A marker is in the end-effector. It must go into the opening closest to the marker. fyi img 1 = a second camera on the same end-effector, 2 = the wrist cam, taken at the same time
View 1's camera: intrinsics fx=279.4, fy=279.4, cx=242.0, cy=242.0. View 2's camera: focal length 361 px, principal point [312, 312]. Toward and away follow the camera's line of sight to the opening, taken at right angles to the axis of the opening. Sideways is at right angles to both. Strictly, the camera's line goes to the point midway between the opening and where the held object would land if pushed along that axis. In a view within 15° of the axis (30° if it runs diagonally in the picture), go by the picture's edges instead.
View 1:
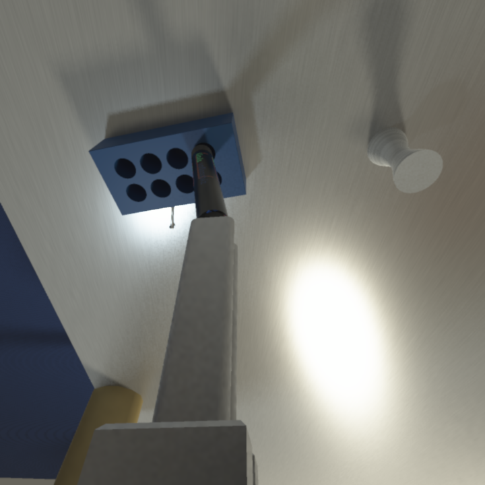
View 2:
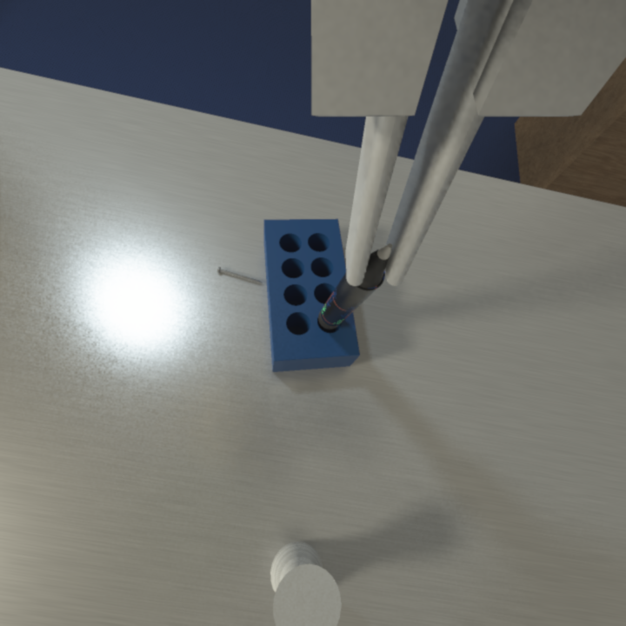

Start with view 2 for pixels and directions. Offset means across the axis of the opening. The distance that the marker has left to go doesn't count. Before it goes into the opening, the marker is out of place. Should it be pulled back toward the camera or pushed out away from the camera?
Pulled back
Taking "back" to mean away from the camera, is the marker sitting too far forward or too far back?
too far back
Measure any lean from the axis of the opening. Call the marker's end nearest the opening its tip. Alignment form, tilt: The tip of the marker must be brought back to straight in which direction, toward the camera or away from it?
The tip must be brought back 10° toward the camera.
